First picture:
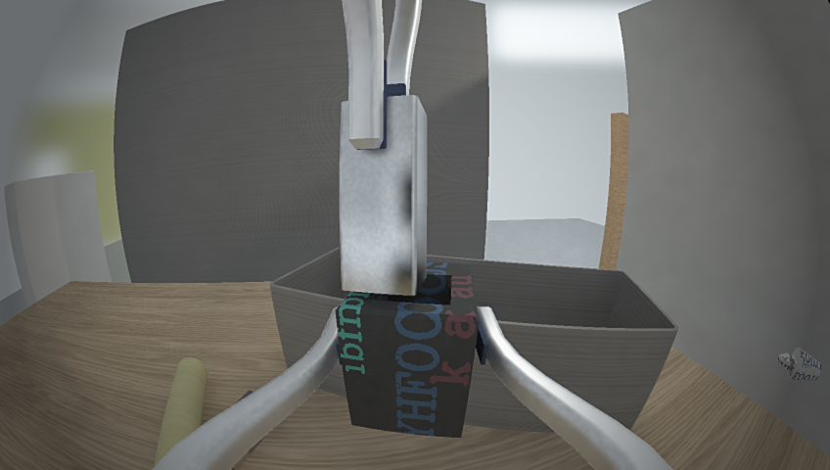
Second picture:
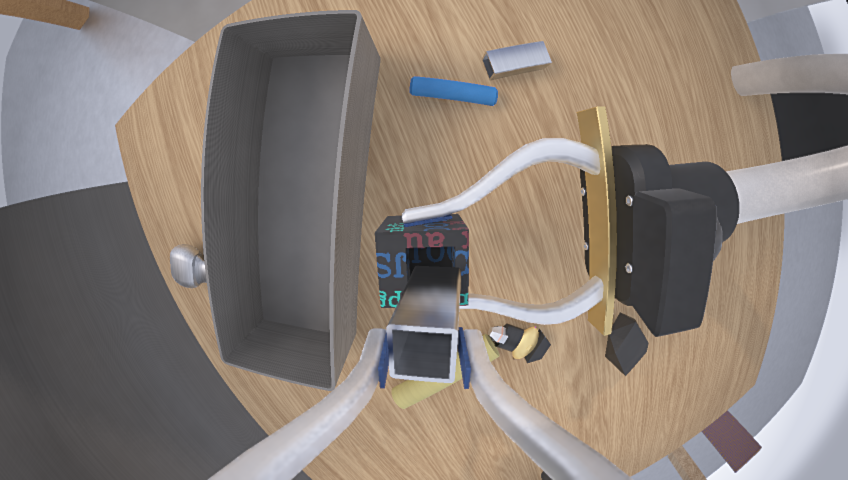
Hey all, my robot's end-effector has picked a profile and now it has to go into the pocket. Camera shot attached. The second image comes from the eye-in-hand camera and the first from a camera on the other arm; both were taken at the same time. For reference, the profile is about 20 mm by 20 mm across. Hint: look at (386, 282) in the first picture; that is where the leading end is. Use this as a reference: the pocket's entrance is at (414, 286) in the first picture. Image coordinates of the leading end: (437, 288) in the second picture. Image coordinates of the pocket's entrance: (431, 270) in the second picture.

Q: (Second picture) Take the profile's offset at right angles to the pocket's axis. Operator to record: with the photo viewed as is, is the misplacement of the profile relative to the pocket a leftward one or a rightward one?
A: Rightward

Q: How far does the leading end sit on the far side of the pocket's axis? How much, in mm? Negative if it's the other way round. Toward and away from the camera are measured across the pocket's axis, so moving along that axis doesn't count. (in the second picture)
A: 7.7

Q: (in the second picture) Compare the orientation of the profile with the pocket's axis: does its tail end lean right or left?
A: Left

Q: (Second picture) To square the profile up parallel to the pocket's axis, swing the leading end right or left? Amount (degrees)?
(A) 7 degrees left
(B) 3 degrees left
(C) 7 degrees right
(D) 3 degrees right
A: A

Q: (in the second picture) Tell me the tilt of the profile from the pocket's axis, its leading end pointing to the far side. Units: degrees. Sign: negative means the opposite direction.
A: -1

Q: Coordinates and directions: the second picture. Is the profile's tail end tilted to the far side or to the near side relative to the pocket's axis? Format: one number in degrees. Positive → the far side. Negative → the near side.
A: 1
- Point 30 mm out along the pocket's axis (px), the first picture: (415, 180)
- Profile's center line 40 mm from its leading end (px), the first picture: (386, 138)
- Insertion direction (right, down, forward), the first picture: [-0.01, 0.97, 0.24]
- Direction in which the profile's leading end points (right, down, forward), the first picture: [0.00, 0.99, 0.12]
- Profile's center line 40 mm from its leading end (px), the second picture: (425, 339)
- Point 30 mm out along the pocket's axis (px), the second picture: (432, 300)
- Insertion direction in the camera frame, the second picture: [0.02, -0.24, 0.97]
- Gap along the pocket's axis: 1.6 mm
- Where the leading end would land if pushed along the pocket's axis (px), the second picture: (437, 286)
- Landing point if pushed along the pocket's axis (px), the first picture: (387, 288)

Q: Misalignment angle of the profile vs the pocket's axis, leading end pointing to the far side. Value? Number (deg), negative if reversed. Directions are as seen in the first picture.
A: -7

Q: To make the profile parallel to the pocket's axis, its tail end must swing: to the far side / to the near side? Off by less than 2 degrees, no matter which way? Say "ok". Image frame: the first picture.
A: Near side
